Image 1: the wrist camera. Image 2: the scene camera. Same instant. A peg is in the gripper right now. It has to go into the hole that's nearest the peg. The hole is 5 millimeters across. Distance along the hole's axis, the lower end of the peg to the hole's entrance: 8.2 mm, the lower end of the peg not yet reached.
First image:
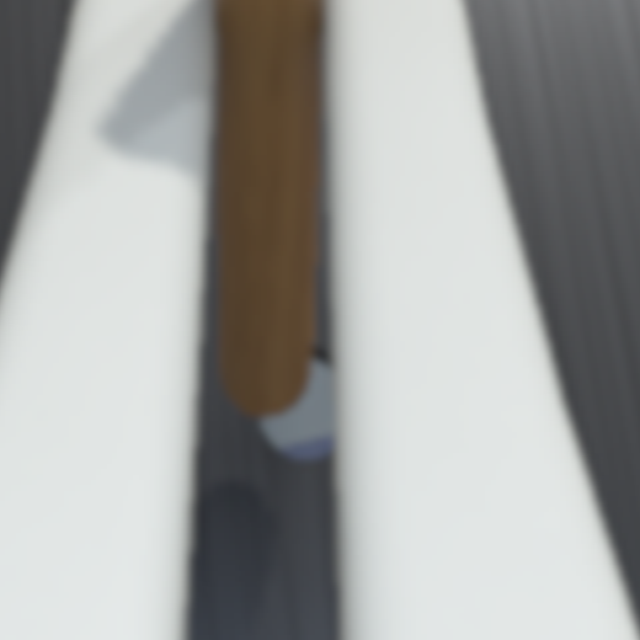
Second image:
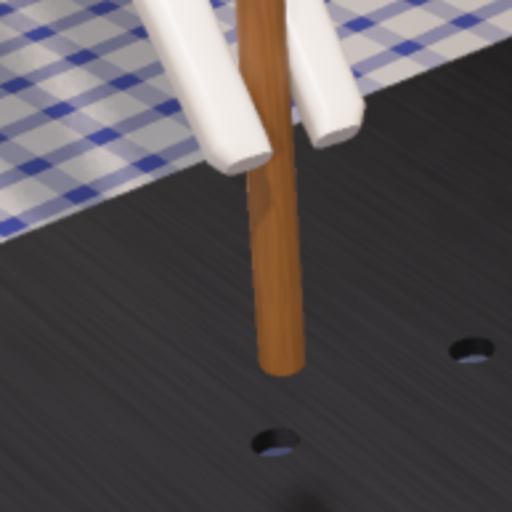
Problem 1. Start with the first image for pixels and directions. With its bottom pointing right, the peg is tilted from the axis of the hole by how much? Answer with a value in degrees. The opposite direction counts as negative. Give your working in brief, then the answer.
Bottom at [265, 370]
30 mm back along its center line: [269, 61]
If it were straight, that would be at [280, 176]
The difference has a component of 11.6 px left
At about 23.67 px/mm, that's 11.6 / 23.67 = 0.5 mm
Its top leans asin(0.5 / 30) = 1° that way, so its bottom points right
So: +1

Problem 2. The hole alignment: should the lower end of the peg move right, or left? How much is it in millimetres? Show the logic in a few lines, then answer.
Bottom at [265, 370], hole at [305, 402]
Gap along the axis ≈ 8.2 mm
Pushed straight in, it lands at [262, 412]
Its miss has a component of 43.4 px left
Scale that way ≈ 19.24 px/mm
Offset = 43.4 / 19.24 = 2.3 mm
So: 2.3 mm right

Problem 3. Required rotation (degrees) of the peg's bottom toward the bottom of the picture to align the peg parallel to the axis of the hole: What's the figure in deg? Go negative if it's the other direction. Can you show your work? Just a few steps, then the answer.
Bottom at [265, 370]
30 mm back along its center line: [269, 61]
If it were straight, that would be at [280, 176]
The difference has a component of 117.8 px toward the top of the picture
At about 25.94 px/mm, that's 117.8 / 25.94 = 4.5 mm
Its top leans asin(4.5 / 30) = 9° that way, so its bottom points toward the bottom of the picture
So: -9
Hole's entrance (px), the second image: [275, 442]
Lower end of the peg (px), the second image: [282, 365]
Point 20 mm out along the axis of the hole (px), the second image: [248, 274]
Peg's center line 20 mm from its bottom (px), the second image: [272, 206]
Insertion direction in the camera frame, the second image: [0.04, 0.82, 0.56]
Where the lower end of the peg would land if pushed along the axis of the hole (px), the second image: [293, 432]
